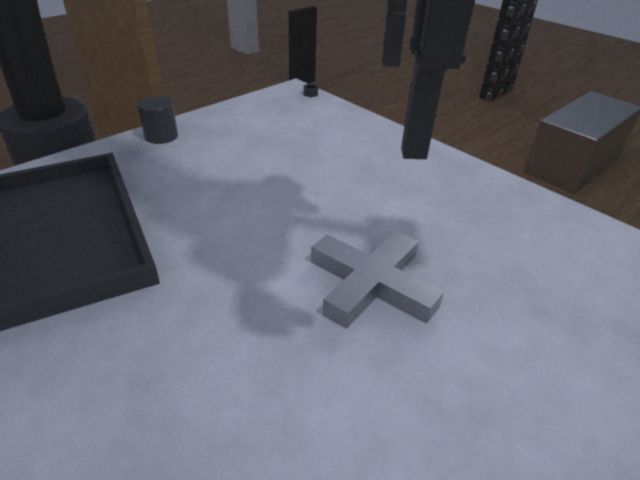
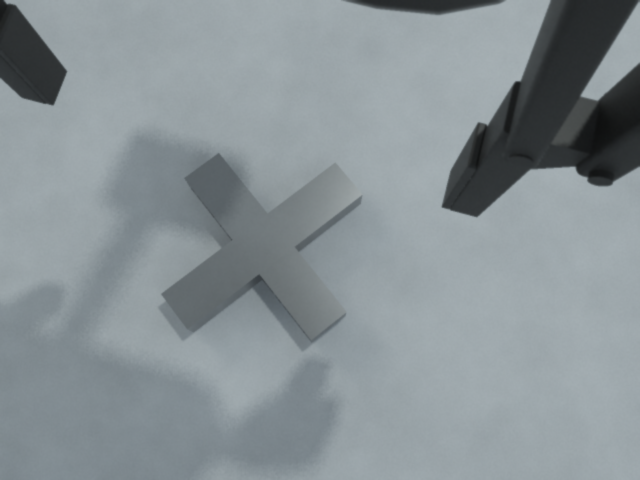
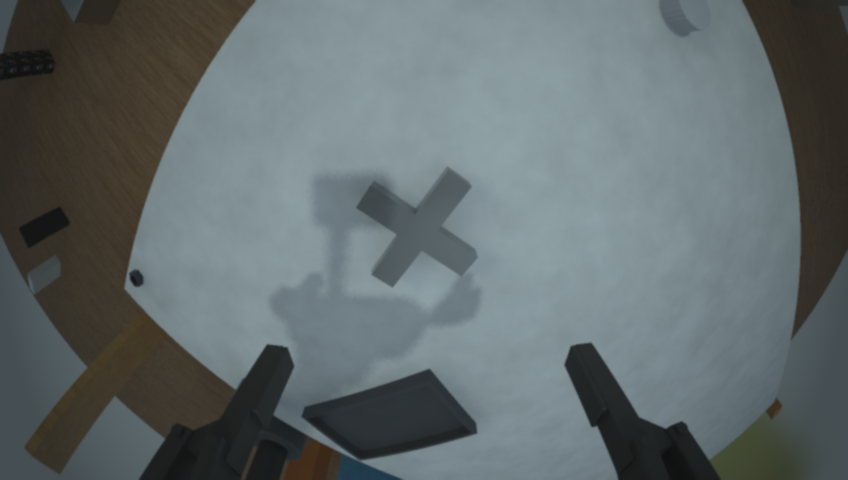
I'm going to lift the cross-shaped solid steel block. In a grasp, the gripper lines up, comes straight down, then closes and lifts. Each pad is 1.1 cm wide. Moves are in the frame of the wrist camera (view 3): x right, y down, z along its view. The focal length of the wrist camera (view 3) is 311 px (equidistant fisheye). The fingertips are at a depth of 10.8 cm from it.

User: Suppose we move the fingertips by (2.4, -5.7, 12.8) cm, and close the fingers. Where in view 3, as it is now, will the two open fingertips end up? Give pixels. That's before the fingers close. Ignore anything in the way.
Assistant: (387, 225) and (525, 224)

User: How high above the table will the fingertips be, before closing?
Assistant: 0.6 cm

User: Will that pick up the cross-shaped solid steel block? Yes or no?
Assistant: No

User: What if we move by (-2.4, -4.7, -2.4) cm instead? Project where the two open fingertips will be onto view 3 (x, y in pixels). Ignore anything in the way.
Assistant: (198, 237) and (538, 234)

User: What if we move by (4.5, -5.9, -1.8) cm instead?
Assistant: (398, 195) and (685, 204)

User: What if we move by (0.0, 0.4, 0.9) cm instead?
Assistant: (300, 358) and (557, 357)

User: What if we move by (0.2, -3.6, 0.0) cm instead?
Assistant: (291, 265) and (578, 263)

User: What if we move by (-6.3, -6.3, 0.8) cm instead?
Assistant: (183, 204) and (404, 192)

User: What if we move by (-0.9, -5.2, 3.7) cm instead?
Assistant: (301, 227) and (522, 225)

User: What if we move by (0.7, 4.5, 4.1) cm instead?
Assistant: (341, 406) and (537, 403)

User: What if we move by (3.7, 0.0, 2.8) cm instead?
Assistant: (391, 339) and (606, 328)
